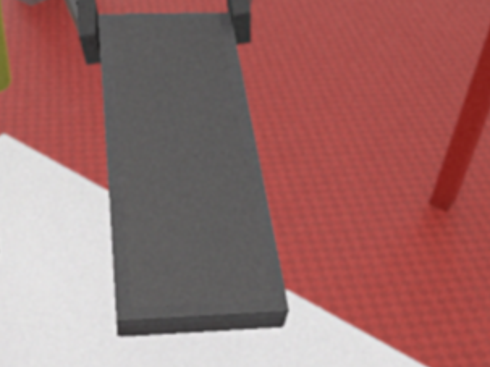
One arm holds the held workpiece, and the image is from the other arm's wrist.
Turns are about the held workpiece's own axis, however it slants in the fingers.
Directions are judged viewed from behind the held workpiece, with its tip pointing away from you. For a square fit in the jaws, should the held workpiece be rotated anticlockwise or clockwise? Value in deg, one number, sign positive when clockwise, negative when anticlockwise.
8
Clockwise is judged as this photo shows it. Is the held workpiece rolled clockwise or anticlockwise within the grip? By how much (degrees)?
8 degrees clockwise
